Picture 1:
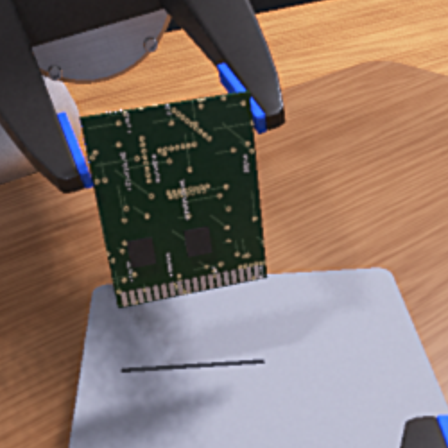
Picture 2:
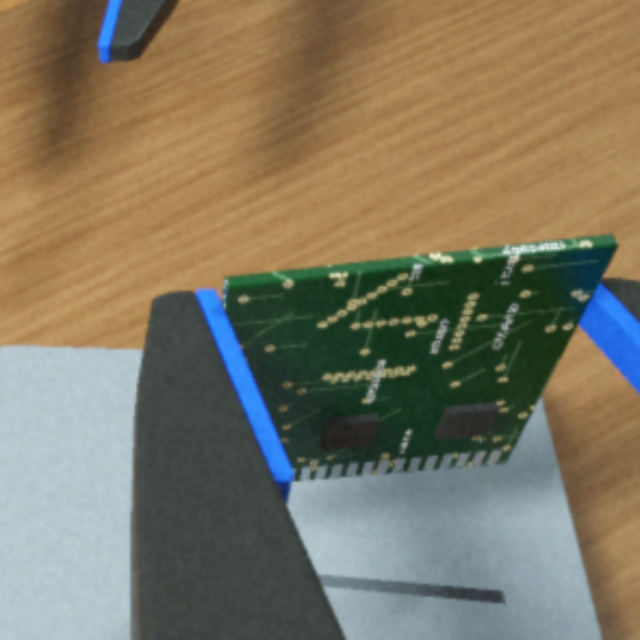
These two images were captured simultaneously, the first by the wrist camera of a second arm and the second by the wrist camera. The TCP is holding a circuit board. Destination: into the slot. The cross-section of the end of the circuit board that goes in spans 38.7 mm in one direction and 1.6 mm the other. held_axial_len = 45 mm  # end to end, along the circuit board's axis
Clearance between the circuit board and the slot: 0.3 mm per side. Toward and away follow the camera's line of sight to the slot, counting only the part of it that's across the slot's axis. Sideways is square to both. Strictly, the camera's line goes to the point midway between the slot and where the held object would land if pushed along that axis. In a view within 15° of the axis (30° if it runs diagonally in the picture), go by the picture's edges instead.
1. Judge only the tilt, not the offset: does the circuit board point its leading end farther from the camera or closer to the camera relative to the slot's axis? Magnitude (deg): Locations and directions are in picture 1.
Closer, 9.8°

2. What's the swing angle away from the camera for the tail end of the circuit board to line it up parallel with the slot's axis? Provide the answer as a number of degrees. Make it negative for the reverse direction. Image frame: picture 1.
-9.8

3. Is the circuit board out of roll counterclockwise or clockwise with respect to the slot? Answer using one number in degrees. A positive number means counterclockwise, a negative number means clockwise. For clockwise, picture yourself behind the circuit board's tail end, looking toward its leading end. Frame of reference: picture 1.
12.5

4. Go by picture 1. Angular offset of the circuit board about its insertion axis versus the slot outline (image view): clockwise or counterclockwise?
counterclockwise

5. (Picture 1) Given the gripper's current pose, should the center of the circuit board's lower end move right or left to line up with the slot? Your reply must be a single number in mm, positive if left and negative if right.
1.7

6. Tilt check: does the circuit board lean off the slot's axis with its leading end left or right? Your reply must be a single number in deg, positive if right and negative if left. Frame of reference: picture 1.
3.4

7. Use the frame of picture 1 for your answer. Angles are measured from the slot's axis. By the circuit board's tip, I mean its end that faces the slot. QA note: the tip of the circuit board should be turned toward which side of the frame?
Left

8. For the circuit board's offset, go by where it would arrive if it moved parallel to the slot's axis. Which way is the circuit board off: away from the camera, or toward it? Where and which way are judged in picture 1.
toward

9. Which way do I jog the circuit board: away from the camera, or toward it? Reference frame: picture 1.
away
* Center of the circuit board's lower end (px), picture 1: (193, 292)
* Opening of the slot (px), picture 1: (193, 365)
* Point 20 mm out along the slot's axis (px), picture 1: (187, 304)
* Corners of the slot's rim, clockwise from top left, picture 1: (121, 368), (264, 359), (264, 363), (121, 372)
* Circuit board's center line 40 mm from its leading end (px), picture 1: (169, 128)
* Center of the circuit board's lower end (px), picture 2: (353, 471)
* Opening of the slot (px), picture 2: (355, 583)
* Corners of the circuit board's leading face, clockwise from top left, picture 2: (206, 479), (501, 453), (505, 463), (208, 490)
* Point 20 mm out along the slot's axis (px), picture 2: (365, 500)
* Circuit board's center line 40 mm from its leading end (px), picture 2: (407, 291)
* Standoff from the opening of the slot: 24.3 mm
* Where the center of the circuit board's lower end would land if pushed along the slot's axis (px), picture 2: (342, 574)
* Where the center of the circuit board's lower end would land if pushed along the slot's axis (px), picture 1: (199, 368)
